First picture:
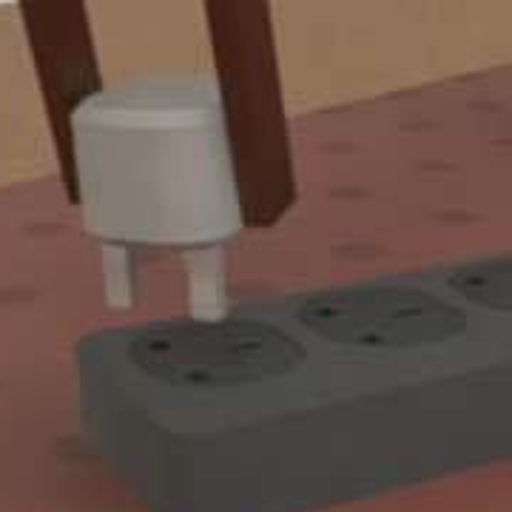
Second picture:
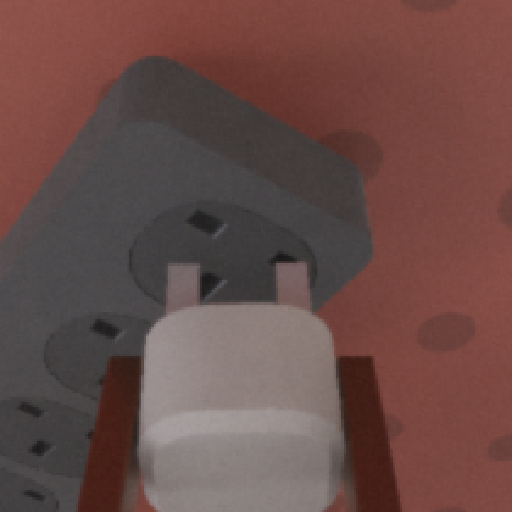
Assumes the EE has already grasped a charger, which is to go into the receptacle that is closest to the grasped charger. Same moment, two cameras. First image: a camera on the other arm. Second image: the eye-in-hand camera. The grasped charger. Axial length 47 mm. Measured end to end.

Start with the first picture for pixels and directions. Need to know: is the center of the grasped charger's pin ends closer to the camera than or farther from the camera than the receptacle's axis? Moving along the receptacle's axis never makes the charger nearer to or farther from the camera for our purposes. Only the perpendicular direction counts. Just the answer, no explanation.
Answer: closer
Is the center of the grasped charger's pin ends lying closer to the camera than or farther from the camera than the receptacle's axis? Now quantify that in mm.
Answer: closer, 2.0 mm
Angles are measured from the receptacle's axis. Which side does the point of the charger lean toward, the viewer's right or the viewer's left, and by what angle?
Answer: The viewer's right, 2°
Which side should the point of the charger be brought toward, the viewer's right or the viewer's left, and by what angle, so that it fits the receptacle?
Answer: The viewer's left, 2°
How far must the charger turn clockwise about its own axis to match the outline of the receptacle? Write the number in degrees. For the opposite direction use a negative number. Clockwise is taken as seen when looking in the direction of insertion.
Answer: 35
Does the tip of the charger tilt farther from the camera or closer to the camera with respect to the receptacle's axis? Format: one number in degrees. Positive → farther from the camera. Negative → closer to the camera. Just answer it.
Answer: 0
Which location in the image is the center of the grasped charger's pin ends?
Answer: (188, 298)
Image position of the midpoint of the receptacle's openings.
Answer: (215, 351)
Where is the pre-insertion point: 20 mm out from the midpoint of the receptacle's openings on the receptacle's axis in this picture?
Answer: (211, 269)
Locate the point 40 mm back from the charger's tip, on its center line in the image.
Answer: (173, 123)
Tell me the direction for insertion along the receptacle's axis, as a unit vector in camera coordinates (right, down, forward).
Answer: [0.02, 0.92, 0.40]
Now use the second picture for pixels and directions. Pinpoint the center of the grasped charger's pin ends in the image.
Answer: (238, 300)
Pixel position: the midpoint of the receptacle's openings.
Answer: (222, 269)
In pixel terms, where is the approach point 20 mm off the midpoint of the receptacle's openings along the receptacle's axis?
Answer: (220, 335)
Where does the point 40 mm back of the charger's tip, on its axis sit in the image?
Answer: (241, 455)
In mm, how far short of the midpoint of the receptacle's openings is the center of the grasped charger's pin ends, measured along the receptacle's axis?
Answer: 13.9 mm
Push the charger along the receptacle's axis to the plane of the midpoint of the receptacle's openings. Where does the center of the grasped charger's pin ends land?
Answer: (238, 255)
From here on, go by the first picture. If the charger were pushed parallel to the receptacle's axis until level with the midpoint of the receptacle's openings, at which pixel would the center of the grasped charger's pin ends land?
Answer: (191, 355)
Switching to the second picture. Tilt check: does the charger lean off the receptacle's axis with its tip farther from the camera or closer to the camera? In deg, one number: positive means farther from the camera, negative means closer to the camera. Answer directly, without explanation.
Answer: 1
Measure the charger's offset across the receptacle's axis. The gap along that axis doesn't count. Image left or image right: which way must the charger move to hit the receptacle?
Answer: Image left
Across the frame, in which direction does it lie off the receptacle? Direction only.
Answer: right
